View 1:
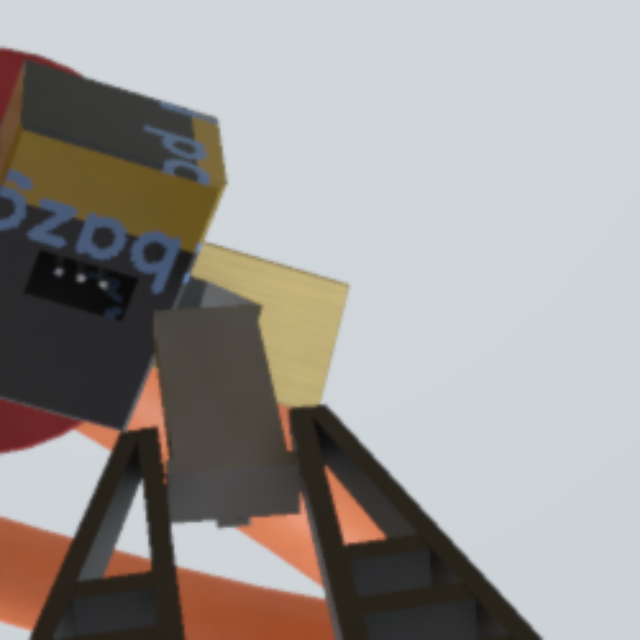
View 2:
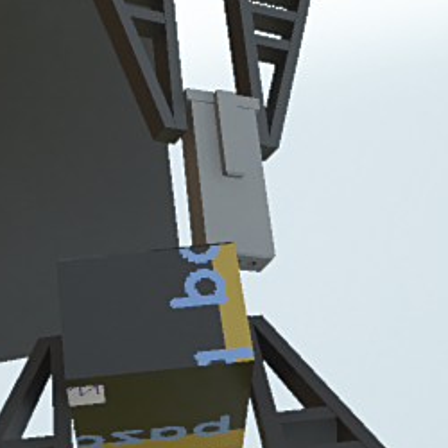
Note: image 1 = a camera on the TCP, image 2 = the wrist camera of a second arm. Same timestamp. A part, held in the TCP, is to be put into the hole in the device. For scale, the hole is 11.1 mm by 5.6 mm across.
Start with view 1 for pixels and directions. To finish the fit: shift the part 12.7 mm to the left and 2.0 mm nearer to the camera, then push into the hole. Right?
No. Tilt the part's rear end 2.4 deg to the left, pivoting on its tip. Twist it 21.3 deg clockwise, as seen from its rear end. Then make that move, and slide it straight in.

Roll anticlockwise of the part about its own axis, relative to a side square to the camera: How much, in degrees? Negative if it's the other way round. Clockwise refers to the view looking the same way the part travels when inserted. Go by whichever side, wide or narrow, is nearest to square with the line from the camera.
-7.5

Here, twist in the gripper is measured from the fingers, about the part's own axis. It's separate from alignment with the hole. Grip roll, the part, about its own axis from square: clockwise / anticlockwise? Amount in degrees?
clockwise, 4.3 deg
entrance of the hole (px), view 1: (81, 285)
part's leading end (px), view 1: (204, 326)
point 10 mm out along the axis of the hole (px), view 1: (80, 338)
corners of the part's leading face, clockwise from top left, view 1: (153, 309), (254, 302), (254, 343), (154, 350)
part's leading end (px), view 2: (234, 262)
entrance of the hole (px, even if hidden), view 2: (151, 302)
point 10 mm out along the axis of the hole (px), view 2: (143, 236)
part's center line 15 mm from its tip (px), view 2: (223, 169)
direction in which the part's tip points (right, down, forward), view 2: [0.04, 0.79, -0.61]
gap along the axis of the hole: 6.0 mm
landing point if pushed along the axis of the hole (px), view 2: (241, 301)
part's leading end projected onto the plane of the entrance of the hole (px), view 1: (201, 295)

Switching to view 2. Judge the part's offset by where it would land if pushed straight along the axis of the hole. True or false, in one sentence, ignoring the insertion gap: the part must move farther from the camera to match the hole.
False, it must not move farther from the camera.

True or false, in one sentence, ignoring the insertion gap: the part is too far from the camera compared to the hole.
True, it is too far from the camera.
